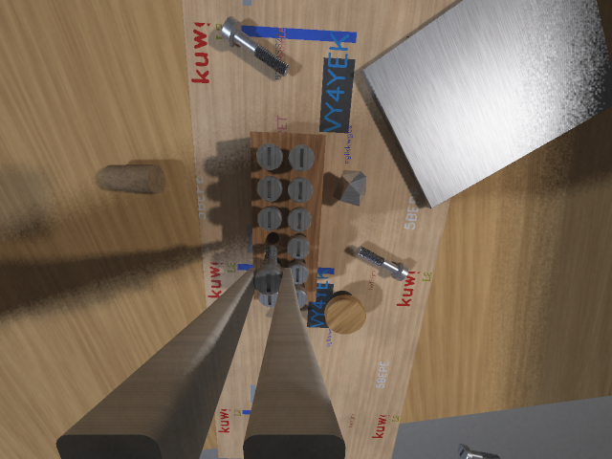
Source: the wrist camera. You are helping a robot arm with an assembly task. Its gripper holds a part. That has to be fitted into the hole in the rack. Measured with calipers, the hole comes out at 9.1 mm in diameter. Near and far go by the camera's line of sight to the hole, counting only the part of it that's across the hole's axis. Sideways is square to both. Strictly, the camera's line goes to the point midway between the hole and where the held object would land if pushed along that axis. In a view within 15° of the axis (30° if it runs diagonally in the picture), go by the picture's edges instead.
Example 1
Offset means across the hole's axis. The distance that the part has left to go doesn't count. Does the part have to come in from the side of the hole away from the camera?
Yes
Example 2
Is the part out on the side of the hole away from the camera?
Yes
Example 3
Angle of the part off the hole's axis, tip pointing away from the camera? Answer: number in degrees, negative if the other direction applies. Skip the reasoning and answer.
2
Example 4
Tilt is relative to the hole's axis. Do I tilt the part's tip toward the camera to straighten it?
Yes.
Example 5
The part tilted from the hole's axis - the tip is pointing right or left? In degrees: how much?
5° left
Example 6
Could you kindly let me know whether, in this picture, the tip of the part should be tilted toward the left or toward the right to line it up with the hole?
The tip should be tilted toward the right.
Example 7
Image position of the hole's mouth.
(272, 238)
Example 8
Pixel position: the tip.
(271, 250)
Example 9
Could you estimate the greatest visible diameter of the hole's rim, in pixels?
13
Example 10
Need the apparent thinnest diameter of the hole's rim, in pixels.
12
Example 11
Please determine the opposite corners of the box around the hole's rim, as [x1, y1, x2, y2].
[266, 232, 279, 244]
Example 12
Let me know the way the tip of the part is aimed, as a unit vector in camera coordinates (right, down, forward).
[-0.10, -0.28, 0.96]
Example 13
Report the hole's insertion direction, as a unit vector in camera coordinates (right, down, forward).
[0.00, -0.29, 0.96]
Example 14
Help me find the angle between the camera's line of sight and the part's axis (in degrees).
21
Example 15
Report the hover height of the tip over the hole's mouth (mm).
8.6
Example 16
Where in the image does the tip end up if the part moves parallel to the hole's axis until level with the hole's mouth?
(273, 245)
